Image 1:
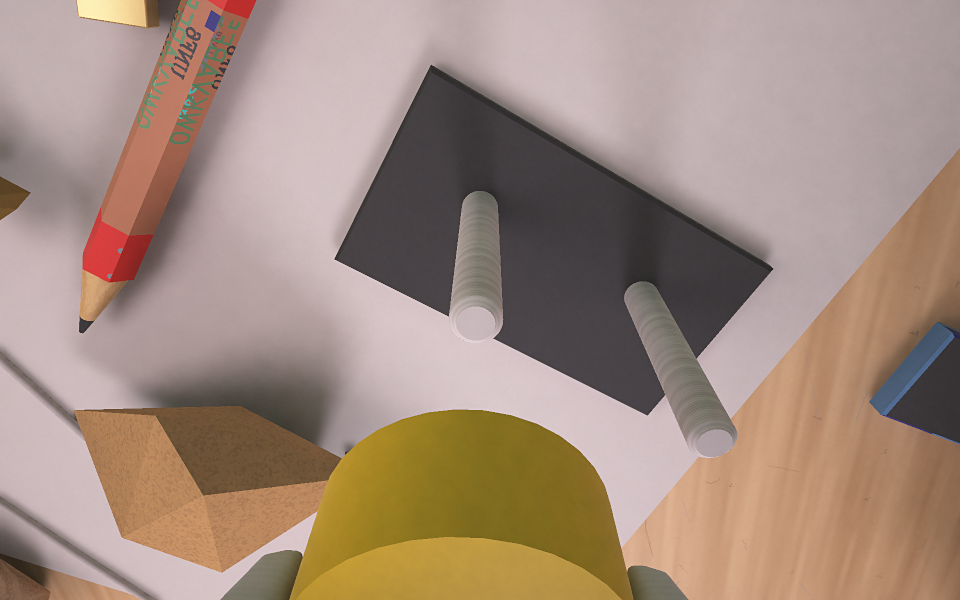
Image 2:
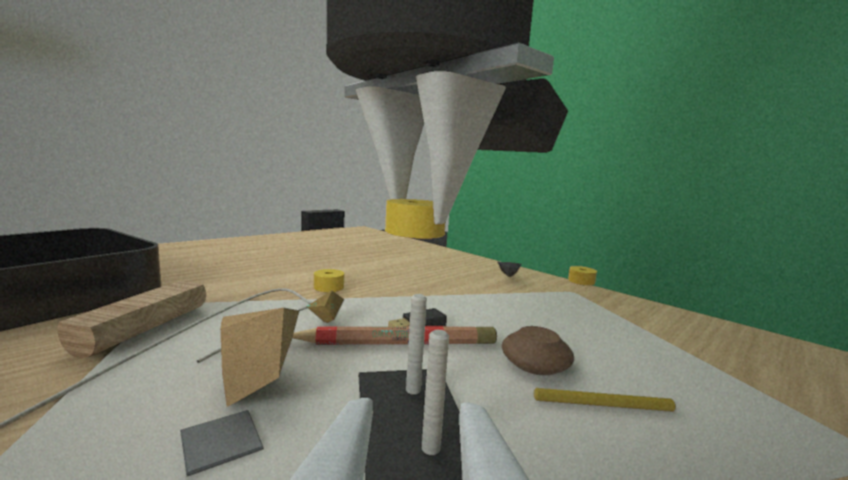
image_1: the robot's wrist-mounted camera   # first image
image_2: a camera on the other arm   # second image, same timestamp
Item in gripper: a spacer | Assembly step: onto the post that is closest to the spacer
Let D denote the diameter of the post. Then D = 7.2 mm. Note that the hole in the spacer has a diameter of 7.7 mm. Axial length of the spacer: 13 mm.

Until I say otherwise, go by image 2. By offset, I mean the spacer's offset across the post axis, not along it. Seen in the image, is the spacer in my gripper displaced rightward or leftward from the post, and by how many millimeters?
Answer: Leftward, 3.6 mm

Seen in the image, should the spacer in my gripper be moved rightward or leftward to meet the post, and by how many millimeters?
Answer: Rightward, 3.6 mm

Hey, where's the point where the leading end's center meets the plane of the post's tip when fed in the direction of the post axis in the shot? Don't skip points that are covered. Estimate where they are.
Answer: (411, 297)

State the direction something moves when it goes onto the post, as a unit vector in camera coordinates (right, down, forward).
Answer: [-0.06, 0.98, 0.19]

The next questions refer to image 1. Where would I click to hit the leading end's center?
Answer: (465, 524)

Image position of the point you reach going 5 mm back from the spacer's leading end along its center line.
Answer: (464, 570)

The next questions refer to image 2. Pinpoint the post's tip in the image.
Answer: (419, 295)

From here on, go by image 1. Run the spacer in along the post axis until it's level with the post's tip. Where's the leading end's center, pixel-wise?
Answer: (472, 352)

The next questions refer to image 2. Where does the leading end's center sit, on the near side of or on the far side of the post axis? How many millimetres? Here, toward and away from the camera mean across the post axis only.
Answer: 2.6 mm to the near side

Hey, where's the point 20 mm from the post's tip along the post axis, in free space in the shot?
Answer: (421, 253)

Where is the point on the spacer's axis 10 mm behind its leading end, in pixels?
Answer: (416, 209)

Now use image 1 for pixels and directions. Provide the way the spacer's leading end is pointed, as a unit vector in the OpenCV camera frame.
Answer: [0.01, -0.45, 0.89]

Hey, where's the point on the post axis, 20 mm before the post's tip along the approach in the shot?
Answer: (472, 418)

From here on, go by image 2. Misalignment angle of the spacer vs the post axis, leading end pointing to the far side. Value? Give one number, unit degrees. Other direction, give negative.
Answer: 0

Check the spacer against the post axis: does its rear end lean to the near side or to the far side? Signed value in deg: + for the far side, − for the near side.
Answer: 0

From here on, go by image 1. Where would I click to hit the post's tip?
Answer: (475, 323)

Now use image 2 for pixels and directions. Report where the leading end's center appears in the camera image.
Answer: (415, 232)

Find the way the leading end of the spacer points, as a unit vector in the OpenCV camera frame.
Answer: [-0.06, 0.98, 0.20]
